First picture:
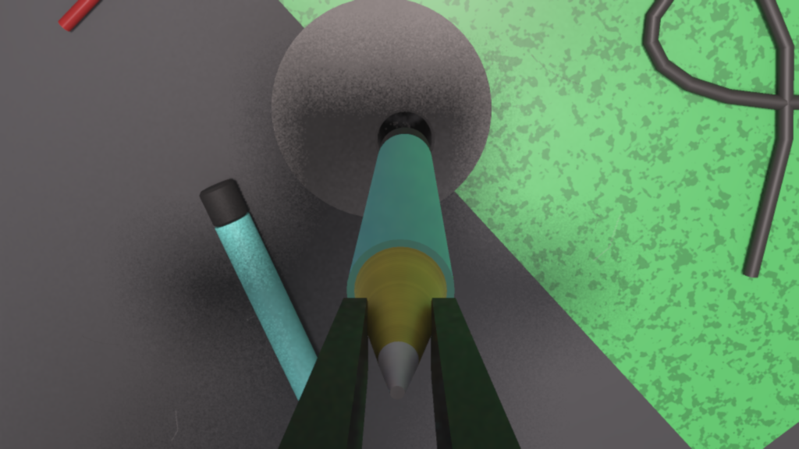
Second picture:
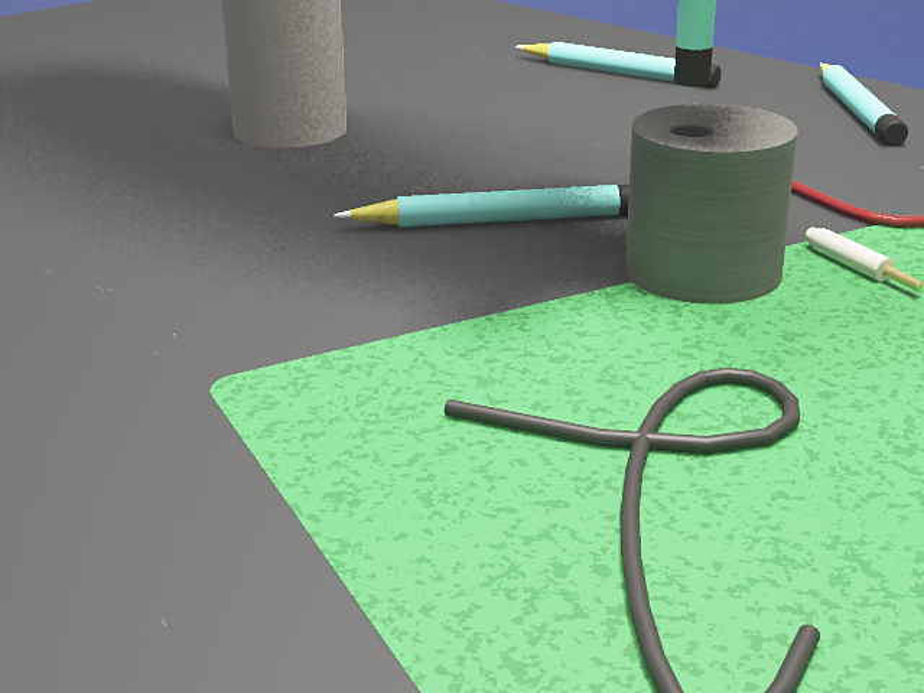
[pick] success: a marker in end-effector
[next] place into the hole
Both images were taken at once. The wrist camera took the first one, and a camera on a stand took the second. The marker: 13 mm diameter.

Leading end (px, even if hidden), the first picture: (404, 152)
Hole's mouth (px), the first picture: (404, 139)
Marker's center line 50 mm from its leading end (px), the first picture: (403, 192)
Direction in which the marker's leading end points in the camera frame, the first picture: [0.01, -0.24, 0.97]
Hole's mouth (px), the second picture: (691, 130)
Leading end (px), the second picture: (691, 82)
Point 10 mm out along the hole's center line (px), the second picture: (692, 103)
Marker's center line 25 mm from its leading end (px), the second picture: (696, 12)
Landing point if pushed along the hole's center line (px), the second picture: (688, 129)
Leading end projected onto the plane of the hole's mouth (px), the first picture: (404, 142)

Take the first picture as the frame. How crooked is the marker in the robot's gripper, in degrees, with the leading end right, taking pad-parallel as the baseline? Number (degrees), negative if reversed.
0.7

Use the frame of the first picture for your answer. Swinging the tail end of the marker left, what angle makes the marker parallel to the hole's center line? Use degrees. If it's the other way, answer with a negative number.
-0.7

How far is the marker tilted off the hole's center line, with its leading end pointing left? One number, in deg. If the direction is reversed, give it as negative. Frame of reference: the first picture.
-0.7

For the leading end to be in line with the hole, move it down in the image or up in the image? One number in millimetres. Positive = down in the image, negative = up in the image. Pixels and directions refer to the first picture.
-0.9

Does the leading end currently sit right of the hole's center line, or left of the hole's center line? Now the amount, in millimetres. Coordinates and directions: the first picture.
Left, 0.1 mm

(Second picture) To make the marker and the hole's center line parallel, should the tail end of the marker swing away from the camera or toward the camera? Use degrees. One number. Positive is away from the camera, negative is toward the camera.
-0.7

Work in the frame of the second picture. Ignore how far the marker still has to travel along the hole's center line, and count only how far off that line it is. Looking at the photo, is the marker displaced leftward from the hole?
Yes
